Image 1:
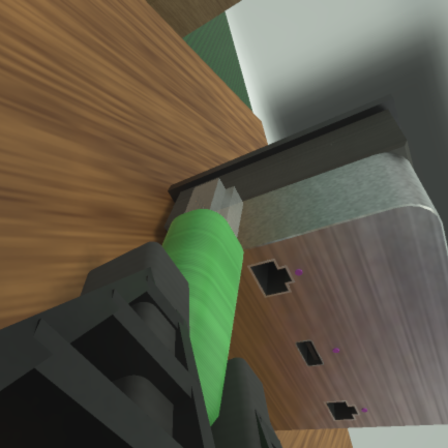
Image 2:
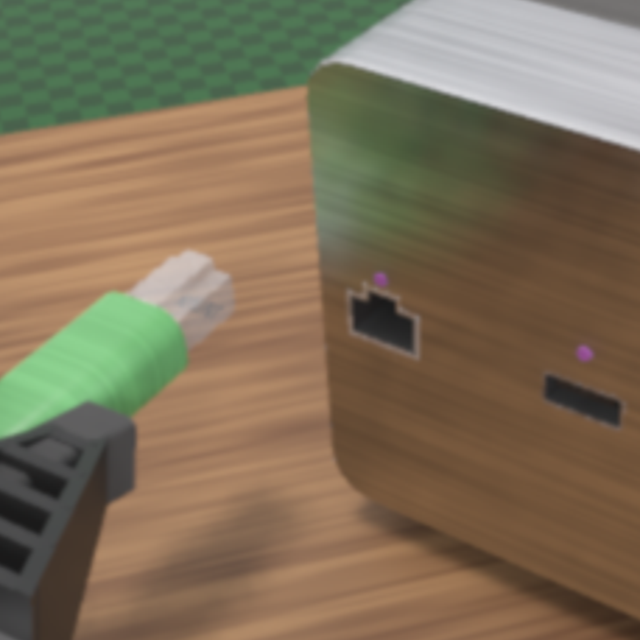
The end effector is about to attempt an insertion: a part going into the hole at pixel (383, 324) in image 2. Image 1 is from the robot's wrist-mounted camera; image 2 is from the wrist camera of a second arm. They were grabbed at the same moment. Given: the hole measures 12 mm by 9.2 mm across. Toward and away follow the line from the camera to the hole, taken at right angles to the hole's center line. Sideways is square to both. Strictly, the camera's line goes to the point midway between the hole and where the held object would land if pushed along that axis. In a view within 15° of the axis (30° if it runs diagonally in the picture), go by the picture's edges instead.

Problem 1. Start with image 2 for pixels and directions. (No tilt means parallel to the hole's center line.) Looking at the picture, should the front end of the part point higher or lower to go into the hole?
lower
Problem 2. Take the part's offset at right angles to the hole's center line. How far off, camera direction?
21 mm too far from the camera.
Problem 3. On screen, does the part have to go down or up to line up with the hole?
Down
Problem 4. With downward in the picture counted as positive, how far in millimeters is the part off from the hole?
-23 mm
